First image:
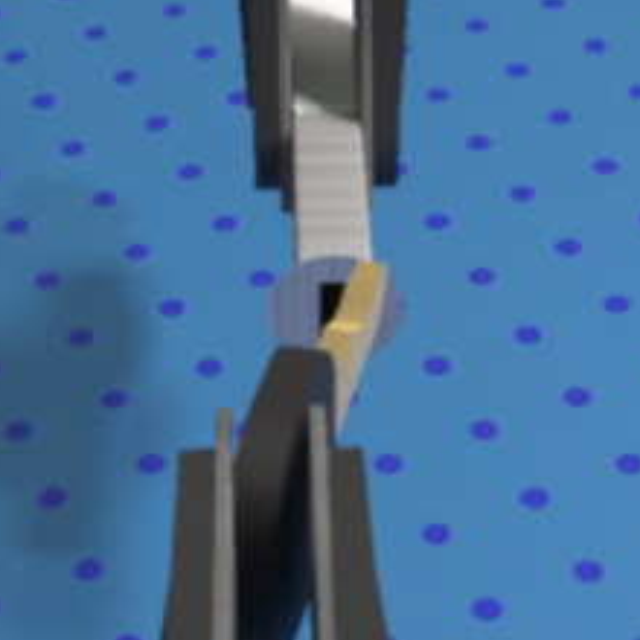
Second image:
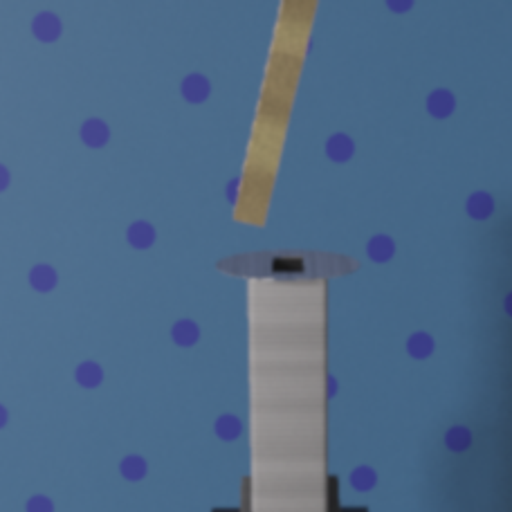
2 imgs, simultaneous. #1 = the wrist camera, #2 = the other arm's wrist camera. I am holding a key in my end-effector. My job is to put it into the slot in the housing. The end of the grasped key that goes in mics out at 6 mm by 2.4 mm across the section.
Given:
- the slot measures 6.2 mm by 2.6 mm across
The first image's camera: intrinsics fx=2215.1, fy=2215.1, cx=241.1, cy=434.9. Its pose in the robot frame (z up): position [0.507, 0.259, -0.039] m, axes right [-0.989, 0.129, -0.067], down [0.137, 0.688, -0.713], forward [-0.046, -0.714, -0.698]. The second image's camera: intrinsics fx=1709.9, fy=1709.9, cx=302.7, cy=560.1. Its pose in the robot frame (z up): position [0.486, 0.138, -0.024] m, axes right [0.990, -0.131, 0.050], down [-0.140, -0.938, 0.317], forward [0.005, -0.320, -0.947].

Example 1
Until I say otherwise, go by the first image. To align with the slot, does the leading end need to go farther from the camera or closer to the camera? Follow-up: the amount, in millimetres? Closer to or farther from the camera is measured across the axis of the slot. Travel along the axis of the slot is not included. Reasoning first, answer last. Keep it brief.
The first image: leading end at (372, 271), slot at (334, 311)
The second image: leading end at (248, 219), slot at (287, 264)
Let g be the gap along the axis, d the offset away from the first image's camera, and s the offset to the right in the first image
s ≈ 3.5 mm
In the first image it looks -3.1 mm out along the axis: 0.61 g + 0.79 d - 0.01 s = -3.1
In the second image it looks 3.5 mm out along the axis: 0.98 g + 0.21 d - 0.01 s = 3.5
Solving: g = 5.3 mm, d = -8.0 mm
=> Farther, 8.0 mm

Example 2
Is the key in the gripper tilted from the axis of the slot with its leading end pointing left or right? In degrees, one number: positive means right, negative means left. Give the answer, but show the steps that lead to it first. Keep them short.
Leading end at (372, 271)
30 mm back along its center line: (292, 478)
If it were straight, that would be at (391, 519)
The difference has a component of 96.1 px left
At about 13.85 px/mm, that's 96.1 / 13.85 = 6.9 mm
Its tail end leans asin(6.9 / 30) = 13° that way, so its leading end points right
=> +13

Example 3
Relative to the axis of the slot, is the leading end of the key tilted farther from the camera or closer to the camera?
Farther

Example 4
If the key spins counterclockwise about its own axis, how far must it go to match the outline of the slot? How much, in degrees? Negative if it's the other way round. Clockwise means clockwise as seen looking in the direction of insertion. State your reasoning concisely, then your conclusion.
Across its leading end, its midline runs from (358, 269) to (386, 273)
Matched to the slot, that would run from (358, 270) to (386, 273)
So it's rolled about 0°
=> 0
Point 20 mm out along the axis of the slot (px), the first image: (342, 464)
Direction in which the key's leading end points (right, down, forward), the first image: [0.24, -0.55, 0.80]
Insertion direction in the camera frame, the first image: [0.00, -0.66, 0.76]
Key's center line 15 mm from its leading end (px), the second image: (293, 26)
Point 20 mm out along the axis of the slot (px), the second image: (285, 12)
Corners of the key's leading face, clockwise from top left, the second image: (234, 212), (264, 219), (263, 226), (233, 219)
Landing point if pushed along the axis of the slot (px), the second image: (249, 287)
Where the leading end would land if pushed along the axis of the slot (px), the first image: (369, 234)

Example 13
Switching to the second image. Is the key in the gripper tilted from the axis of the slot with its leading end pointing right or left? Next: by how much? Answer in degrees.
Left, 14°

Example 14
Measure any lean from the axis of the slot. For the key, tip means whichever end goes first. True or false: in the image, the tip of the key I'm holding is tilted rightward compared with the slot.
False
